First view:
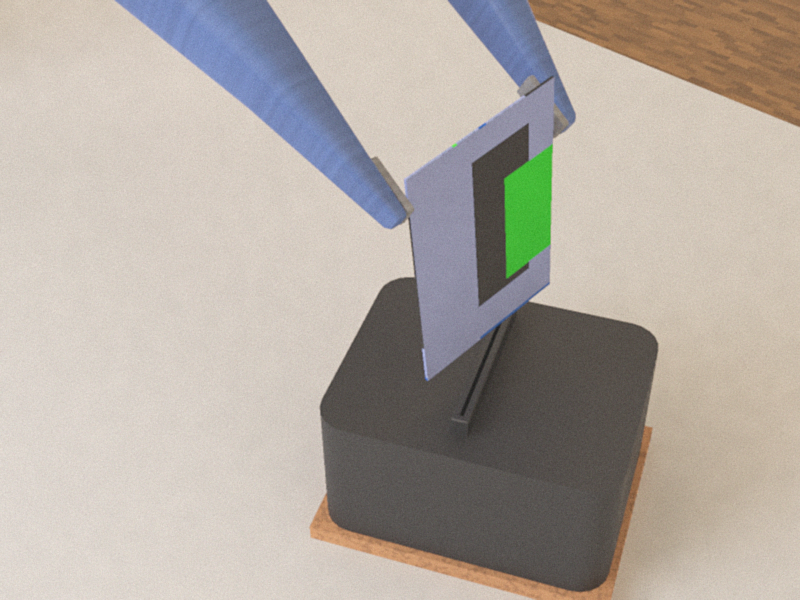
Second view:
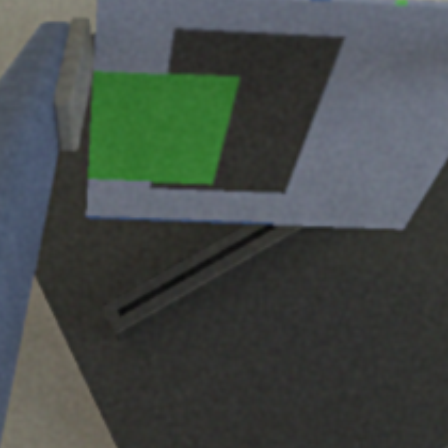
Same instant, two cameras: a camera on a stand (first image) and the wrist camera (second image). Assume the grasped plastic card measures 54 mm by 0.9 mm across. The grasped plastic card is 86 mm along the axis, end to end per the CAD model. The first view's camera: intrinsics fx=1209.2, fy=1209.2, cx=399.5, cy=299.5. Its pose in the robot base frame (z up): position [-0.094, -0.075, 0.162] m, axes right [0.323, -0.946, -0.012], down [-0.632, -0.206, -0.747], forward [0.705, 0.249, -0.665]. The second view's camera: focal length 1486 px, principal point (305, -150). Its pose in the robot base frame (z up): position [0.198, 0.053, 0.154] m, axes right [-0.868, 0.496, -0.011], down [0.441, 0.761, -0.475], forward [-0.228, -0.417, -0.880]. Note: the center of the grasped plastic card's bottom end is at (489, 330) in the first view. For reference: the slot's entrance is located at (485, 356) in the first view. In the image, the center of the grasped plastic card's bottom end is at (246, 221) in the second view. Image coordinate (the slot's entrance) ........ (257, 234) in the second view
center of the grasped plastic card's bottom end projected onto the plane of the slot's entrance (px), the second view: (249, 236)
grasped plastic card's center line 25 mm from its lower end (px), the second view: (263, 170)
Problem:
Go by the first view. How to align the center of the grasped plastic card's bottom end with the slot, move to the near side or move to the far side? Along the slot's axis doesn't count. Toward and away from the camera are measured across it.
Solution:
near side
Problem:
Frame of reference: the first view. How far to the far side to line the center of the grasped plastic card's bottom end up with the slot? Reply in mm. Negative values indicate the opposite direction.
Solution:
-1.2
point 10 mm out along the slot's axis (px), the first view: (487, 333)
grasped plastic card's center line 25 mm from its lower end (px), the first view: (487, 278)
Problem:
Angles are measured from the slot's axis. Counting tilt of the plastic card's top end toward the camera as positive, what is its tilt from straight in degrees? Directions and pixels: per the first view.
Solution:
9°
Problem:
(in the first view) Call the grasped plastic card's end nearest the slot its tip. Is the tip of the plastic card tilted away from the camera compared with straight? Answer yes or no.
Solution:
yes
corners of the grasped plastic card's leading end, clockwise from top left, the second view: (95, 213), (394, 224), (395, 229), (94, 218)
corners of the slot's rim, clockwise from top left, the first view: (505, 303), (509, 304), (464, 414), (460, 413)
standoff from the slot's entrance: 10.0 mm
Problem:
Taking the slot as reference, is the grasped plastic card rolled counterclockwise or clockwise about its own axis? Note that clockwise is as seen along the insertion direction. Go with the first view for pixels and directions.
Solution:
clockwise
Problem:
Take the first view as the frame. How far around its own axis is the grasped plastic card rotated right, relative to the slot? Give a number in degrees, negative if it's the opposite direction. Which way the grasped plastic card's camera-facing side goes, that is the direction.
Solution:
-29
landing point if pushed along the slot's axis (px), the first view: (488, 353)
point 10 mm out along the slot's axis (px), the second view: (255, 219)
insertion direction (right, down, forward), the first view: [0.01, 0.75, 0.66]
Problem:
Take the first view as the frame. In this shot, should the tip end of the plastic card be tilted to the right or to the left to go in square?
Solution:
It should be tilted to the left.
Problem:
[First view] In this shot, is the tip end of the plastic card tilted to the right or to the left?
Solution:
It's tilted to the right.
